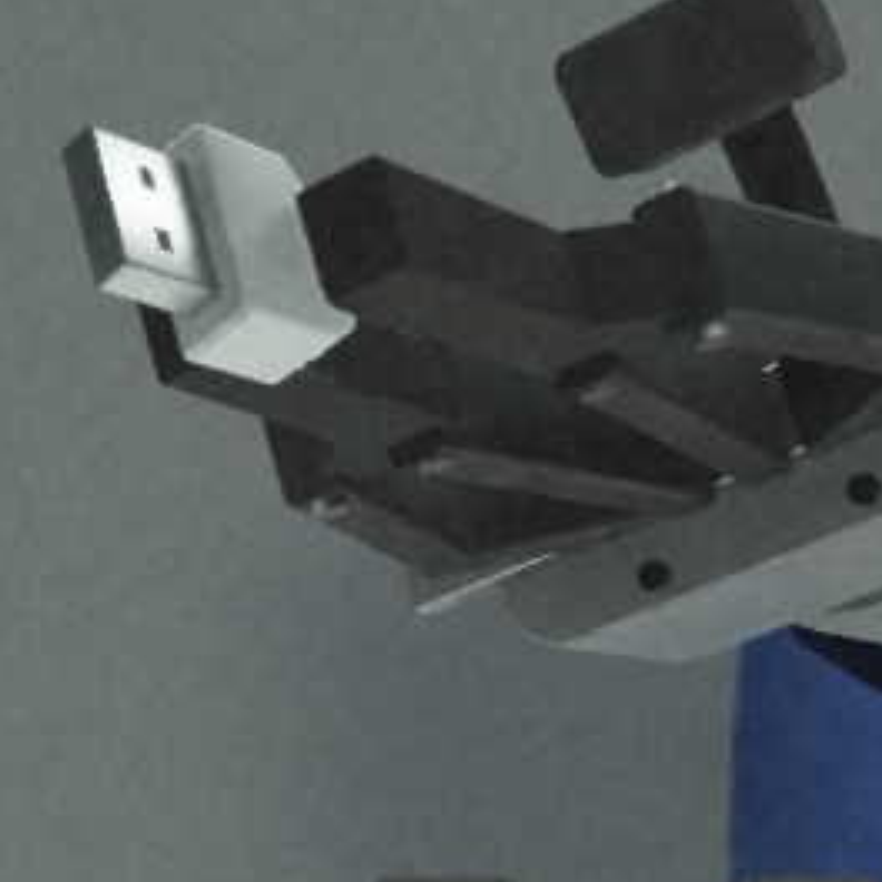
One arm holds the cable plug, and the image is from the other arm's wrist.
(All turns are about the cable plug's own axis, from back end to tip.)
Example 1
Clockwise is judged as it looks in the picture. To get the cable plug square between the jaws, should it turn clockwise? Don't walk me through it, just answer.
yes
